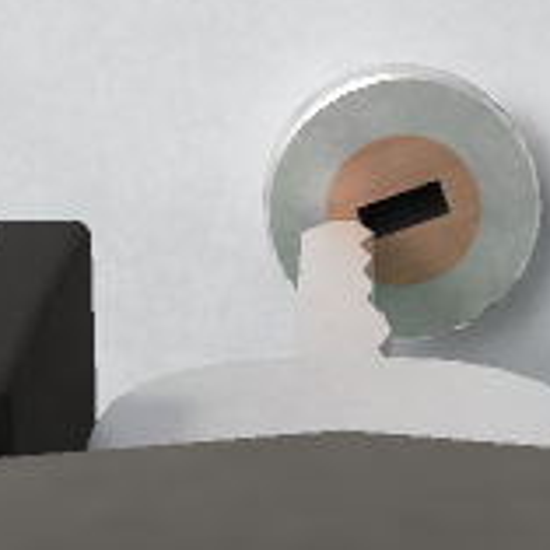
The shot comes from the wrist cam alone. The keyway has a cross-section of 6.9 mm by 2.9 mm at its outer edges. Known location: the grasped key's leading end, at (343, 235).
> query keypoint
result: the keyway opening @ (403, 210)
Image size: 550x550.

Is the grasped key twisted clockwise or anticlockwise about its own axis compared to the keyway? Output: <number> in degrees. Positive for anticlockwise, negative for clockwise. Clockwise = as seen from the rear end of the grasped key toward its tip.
-19.4
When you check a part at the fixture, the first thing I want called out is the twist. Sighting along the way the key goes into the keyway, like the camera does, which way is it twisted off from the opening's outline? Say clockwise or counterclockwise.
clockwise
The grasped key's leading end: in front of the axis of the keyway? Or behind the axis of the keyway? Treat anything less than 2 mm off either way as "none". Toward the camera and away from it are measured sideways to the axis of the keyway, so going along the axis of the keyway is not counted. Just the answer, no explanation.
none
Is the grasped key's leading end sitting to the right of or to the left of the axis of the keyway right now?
left
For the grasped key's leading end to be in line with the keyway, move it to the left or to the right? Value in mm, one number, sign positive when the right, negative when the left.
5.0
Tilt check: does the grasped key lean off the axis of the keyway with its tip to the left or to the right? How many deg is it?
right, 3.0°
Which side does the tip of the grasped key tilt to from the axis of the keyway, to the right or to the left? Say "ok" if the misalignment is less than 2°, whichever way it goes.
right
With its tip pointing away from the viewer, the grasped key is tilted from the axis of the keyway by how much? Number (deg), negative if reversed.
-0.3
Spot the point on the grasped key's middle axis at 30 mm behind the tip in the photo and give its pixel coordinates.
(343, 373)
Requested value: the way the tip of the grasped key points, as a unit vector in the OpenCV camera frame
[0.00, -0.22, 0.98]
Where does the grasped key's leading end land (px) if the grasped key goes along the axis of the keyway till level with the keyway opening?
(342, 231)
